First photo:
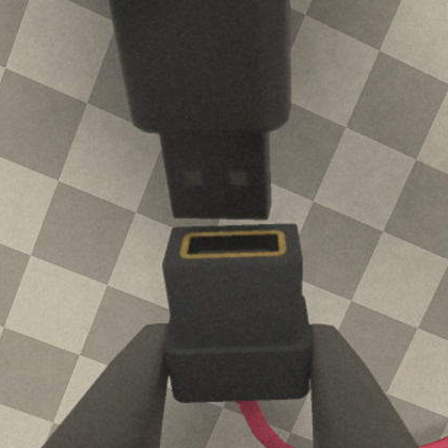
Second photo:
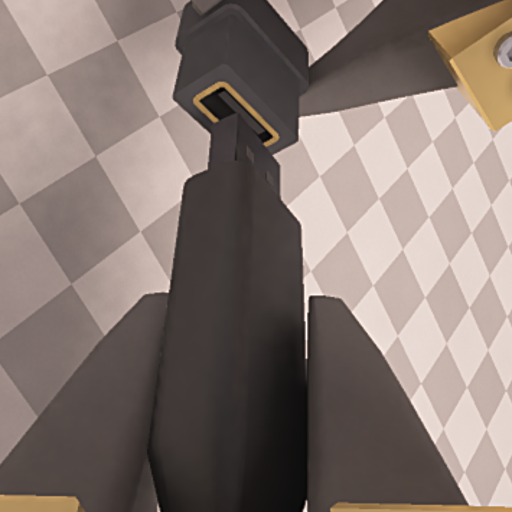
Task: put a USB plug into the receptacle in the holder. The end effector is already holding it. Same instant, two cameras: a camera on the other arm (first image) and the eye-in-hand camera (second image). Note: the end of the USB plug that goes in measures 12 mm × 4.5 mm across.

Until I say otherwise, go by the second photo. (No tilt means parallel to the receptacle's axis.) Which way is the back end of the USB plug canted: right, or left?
It's canted right.
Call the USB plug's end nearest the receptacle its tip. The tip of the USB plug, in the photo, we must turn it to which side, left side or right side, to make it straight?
right
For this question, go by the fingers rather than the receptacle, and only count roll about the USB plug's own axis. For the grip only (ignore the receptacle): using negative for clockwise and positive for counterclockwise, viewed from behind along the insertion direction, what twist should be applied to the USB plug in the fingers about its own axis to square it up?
-29°
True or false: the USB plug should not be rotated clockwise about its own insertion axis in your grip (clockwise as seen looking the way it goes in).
False
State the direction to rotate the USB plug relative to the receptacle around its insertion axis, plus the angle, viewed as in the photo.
counterclockwise, 8°
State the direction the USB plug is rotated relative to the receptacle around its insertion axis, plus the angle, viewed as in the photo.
clockwise, 8°
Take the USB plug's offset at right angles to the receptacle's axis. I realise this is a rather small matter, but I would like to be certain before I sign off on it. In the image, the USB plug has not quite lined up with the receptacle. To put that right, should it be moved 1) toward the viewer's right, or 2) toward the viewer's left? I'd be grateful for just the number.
2
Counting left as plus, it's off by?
-1.9 mm
